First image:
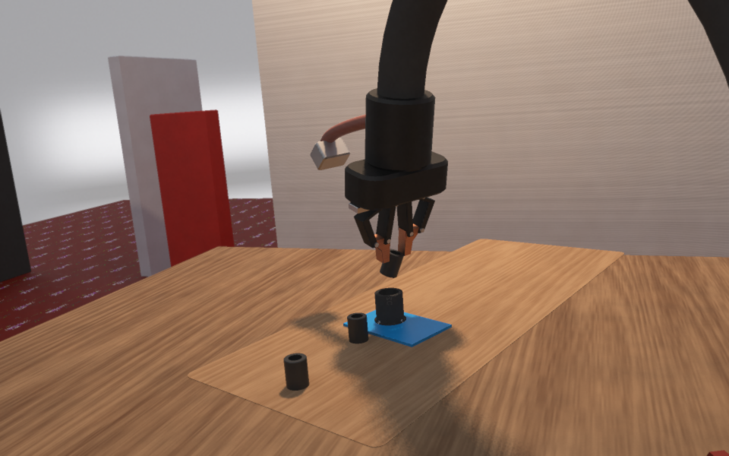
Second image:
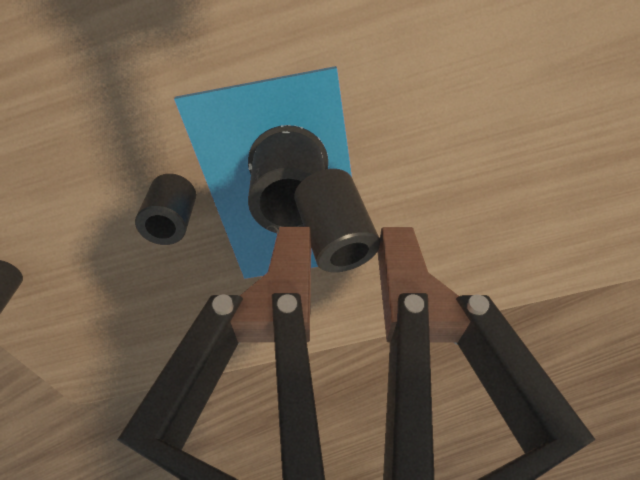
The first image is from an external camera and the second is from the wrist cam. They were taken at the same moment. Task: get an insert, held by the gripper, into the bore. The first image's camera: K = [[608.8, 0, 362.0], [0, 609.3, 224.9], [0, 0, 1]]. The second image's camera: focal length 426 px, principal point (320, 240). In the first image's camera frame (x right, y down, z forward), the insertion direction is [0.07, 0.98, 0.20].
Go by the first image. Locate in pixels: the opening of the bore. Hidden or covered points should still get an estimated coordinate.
(388, 292)
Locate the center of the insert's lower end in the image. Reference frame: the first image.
(388, 273)
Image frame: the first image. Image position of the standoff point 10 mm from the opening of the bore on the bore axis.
(387, 282)
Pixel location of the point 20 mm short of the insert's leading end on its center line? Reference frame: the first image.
(394, 256)
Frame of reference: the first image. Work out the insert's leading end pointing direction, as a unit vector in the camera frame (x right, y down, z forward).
[-0.28, 0.91, 0.29]
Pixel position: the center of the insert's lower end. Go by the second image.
(324, 190)
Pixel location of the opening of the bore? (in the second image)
(288, 203)
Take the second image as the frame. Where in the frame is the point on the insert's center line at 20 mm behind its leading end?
(344, 242)
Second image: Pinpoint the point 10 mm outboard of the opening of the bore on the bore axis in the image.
(288, 220)
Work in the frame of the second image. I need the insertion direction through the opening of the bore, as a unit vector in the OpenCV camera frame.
[-0.06, -0.63, 0.77]
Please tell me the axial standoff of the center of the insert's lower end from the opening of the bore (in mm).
14 mm
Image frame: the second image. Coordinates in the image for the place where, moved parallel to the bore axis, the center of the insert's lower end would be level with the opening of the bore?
(321, 168)
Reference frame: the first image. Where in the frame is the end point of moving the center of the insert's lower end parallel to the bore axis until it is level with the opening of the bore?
(389, 286)
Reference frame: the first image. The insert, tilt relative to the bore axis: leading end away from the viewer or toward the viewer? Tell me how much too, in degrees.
Away, 6 degrees
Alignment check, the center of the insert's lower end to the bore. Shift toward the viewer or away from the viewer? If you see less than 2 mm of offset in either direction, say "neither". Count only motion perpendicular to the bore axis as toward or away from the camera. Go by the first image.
Toward
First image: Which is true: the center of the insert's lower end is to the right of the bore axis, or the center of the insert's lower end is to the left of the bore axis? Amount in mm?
Right, 1 mm
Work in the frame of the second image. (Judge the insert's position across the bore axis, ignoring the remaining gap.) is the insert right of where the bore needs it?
yes
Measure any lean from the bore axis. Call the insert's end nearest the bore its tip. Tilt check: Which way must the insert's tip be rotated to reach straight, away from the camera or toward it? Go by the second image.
The tip must be rotated 17° away from the camera.
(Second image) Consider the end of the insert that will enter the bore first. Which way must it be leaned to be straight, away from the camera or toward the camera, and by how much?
Away from the camera, 17°
